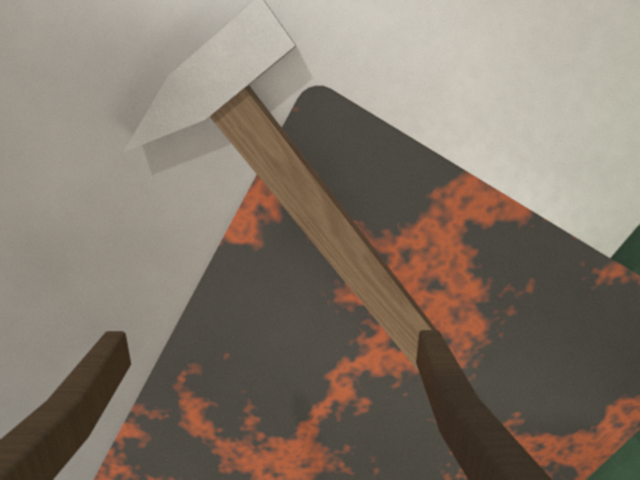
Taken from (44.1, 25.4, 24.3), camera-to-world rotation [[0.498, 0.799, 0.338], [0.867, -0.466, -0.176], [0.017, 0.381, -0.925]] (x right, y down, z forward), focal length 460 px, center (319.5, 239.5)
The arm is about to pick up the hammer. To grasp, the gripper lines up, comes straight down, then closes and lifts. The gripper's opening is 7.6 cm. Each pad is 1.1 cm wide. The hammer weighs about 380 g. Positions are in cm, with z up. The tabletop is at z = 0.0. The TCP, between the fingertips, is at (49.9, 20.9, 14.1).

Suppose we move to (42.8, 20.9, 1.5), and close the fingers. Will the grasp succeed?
Yes.

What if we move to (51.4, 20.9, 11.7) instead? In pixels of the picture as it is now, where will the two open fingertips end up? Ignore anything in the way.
(186, 337) and (421, 336)

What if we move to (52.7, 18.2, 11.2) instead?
(150, 388) and (365, 387)
